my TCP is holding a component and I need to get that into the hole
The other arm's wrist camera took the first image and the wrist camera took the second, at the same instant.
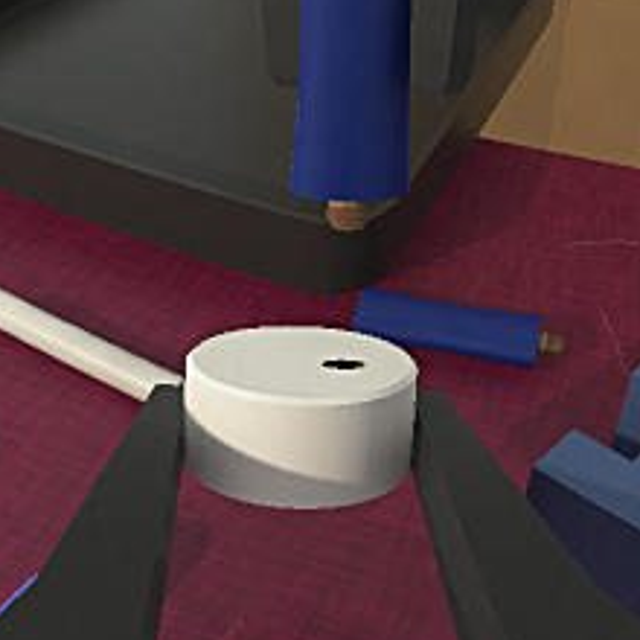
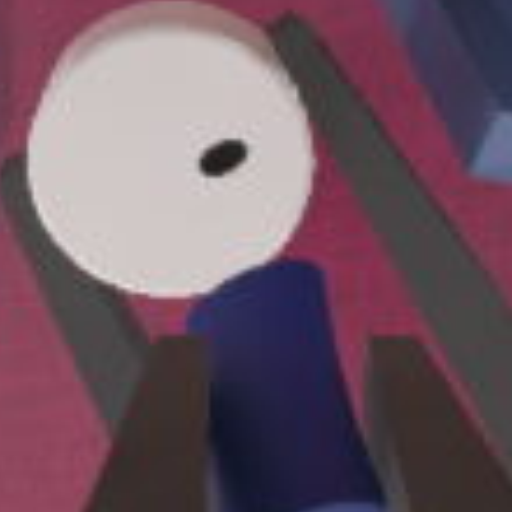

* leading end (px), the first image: (347, 226)
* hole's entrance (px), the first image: (343, 364)
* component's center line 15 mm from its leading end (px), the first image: (353, 120)
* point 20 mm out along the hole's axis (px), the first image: (350, 228)
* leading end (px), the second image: (248, 278)
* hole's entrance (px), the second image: (223, 158)
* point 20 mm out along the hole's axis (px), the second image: (224, 211)
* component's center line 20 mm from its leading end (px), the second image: (271, 387)
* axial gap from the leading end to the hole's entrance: 21.9 mm
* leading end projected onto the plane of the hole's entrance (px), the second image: (244, 213)
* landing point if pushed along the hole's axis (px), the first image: (340, 381)
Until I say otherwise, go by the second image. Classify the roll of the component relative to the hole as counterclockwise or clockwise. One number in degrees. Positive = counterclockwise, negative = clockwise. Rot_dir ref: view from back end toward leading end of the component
3
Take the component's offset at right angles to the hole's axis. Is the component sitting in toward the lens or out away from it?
out
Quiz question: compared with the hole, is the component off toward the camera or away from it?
Away from it
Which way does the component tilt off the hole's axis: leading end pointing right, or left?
left
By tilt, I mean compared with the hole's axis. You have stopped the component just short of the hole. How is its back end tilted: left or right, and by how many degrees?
Right, 5°
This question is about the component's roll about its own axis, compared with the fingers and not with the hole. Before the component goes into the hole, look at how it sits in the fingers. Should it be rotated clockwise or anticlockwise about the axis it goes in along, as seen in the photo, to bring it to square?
It should be rotated clockwise.
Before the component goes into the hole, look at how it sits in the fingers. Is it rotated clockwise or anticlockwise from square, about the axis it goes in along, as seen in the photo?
It's rotated anticlockwise from square.
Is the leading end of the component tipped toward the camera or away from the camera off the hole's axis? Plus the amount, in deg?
12° toward
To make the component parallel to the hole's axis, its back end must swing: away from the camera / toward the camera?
toward
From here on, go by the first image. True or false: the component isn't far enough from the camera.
True
